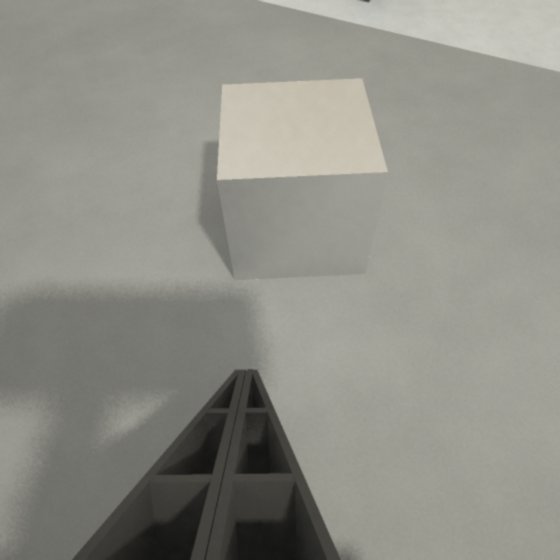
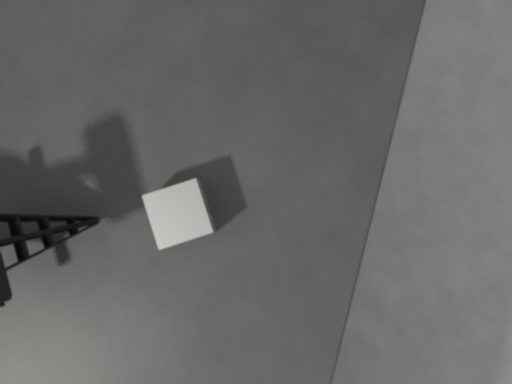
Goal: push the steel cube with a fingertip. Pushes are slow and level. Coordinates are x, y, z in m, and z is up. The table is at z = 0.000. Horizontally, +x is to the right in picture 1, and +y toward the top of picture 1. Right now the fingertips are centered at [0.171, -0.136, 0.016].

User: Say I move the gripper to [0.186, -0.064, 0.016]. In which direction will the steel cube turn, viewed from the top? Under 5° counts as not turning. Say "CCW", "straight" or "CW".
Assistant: straight

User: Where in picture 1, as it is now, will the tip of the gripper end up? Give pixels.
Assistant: [300, 187]

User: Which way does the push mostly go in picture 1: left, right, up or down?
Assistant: up

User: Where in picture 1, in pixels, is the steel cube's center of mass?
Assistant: [296, 182]
